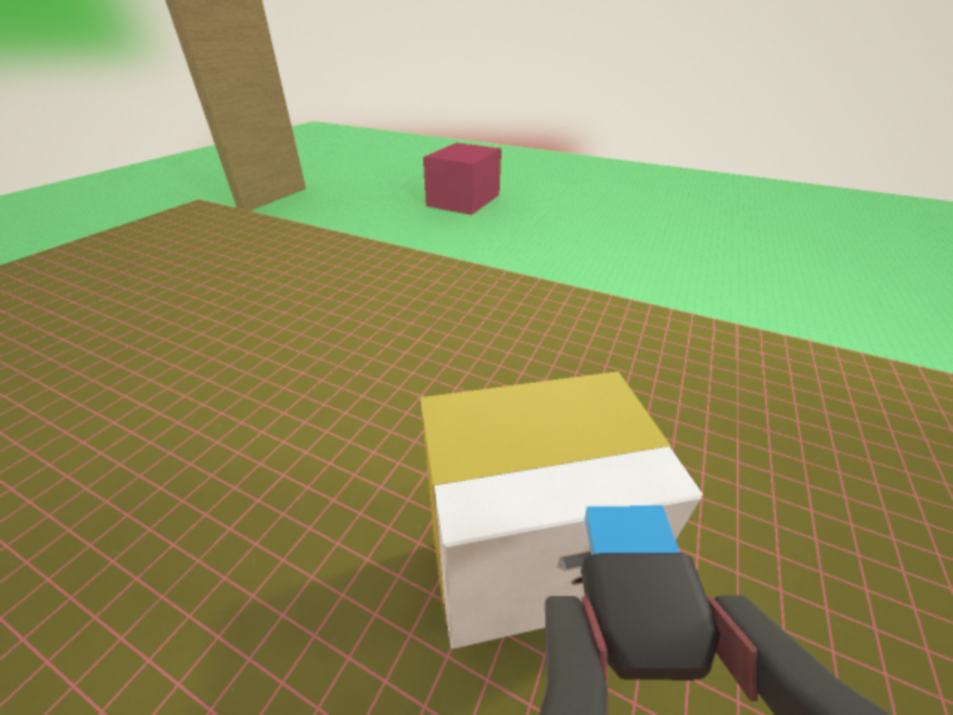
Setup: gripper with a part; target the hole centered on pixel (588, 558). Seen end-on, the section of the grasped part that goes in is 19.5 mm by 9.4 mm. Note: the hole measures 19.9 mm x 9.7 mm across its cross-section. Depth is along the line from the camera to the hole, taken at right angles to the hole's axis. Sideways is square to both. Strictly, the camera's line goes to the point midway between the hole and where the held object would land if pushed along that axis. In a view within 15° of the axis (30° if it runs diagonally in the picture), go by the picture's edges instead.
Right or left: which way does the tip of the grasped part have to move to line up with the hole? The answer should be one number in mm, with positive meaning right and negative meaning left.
-14.4
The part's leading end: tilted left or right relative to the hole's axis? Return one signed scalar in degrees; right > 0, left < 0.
12
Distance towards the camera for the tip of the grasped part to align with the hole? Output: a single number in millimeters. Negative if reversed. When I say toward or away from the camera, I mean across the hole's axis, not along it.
-38.3
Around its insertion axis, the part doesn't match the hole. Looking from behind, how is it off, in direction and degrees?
Counter-clockwise by 4°
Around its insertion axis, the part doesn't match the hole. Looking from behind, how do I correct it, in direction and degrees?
Clockwise by 4°
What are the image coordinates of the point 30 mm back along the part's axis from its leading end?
(656, 645)
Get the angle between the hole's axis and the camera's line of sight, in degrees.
69°
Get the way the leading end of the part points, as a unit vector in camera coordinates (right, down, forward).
[0.02, -0.63, 0.77]
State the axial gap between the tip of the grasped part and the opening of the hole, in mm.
7.7 mm
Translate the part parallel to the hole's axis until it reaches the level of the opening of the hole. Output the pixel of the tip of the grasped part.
(608, 489)
